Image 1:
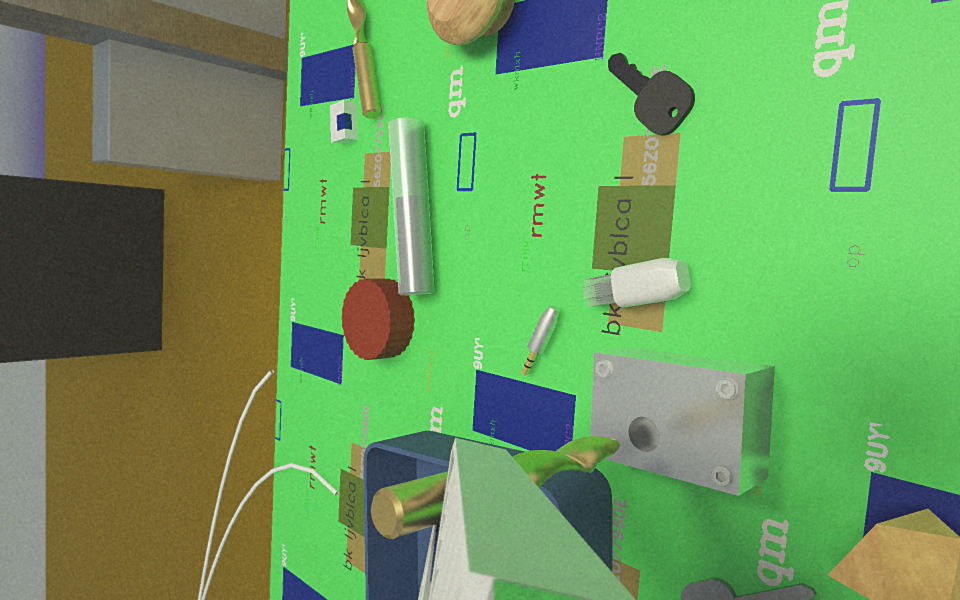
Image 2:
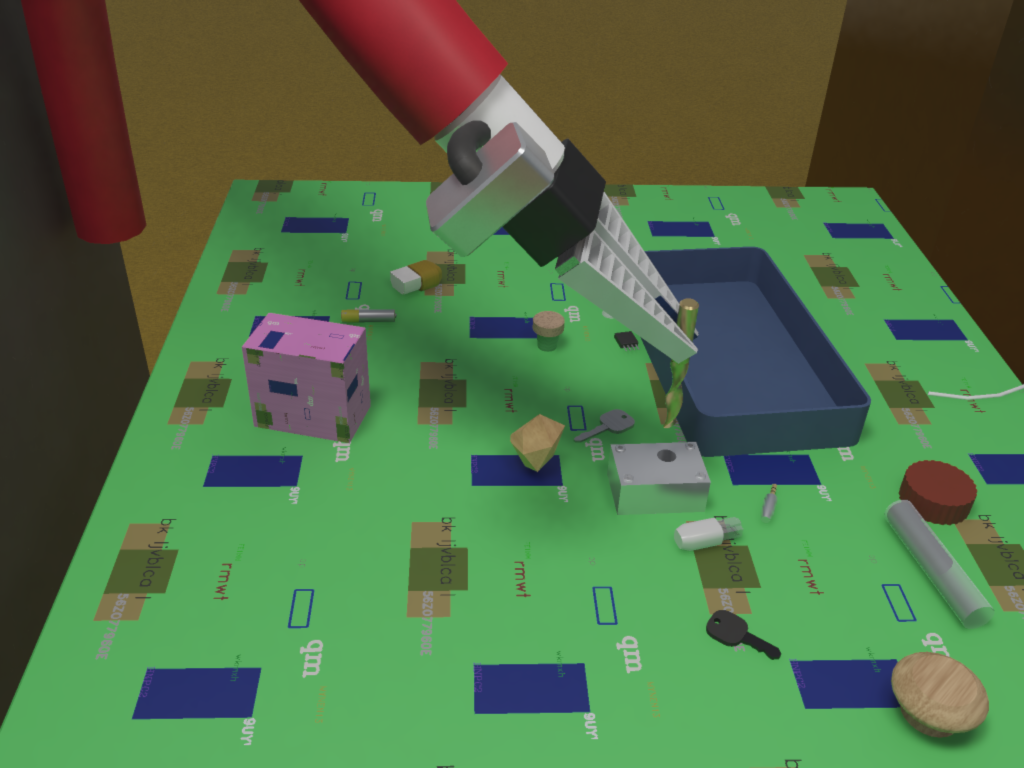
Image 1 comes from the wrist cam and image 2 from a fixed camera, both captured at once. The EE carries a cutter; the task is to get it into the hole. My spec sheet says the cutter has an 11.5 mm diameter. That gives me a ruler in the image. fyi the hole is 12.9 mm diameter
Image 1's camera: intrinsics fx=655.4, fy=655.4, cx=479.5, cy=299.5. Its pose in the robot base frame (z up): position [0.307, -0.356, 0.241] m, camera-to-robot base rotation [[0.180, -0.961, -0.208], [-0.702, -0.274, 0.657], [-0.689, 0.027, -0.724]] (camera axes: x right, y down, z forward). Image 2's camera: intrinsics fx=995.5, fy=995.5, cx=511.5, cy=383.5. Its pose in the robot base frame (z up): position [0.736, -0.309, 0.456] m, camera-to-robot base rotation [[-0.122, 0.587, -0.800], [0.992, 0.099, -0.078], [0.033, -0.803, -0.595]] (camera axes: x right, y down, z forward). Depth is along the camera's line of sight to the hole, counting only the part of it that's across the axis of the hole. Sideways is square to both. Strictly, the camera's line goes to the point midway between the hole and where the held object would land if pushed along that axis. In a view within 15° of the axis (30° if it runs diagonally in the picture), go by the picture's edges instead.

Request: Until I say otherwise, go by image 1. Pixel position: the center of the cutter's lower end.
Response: (606, 449)
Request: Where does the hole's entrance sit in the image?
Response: (643, 434)
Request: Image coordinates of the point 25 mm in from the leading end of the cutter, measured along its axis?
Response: (562, 462)
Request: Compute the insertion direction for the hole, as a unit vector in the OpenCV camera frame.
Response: [0.69, -0.03, 0.72]
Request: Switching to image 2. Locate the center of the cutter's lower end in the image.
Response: (669, 423)
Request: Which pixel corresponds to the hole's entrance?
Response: (666, 455)
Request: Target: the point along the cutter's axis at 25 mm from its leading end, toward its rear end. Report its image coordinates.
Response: (674, 394)
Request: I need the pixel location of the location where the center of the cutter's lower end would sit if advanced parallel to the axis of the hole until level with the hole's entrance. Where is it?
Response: (664, 455)
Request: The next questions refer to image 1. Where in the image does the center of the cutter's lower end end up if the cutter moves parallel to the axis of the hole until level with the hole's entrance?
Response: (647, 434)
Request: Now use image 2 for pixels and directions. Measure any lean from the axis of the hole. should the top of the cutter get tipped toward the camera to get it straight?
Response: no
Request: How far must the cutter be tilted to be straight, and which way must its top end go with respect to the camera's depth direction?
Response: 2 degrees, top end away from the camera
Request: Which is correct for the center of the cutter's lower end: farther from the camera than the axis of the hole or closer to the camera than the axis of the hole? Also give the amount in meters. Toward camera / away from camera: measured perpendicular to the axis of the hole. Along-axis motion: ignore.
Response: 0.0006 m closer
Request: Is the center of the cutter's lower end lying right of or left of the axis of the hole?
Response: Left
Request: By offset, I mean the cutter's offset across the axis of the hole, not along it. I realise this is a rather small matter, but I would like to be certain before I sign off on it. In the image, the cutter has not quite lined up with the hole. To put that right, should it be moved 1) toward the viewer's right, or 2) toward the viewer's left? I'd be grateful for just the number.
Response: 1
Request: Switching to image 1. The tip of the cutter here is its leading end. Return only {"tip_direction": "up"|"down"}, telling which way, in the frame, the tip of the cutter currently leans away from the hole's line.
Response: {"tip_direction": "down"}
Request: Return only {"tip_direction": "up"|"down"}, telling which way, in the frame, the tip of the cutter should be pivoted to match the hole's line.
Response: {"tip_direction": "up"}
